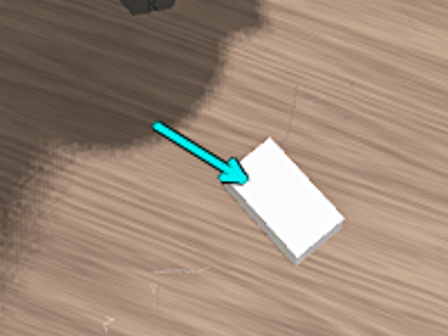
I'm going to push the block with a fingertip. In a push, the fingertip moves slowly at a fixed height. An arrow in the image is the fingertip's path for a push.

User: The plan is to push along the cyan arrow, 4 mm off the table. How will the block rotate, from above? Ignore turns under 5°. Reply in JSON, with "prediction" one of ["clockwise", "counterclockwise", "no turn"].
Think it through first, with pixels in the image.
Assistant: The push goes from (157, 125) to (242, 178).
In the image, it goes mostly right.
The center of mass is at (282, 202).
The push's line passes through the center of mass.
Pushing right, through the center of mass, slides it with almost no turn.
Answer: {"prediction": "no turn"}
